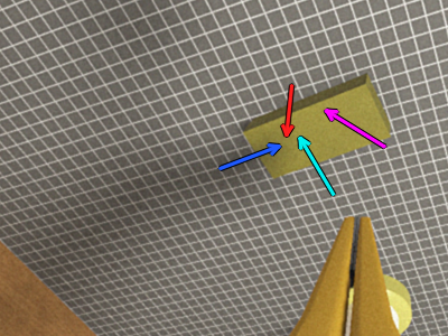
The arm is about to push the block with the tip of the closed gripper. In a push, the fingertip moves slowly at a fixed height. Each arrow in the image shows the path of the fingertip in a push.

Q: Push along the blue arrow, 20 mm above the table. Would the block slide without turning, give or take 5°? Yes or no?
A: Yes

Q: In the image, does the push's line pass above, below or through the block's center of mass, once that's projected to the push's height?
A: Through it

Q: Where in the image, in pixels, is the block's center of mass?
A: (319, 127)

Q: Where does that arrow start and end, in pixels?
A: From (220, 168) to (278, 146)
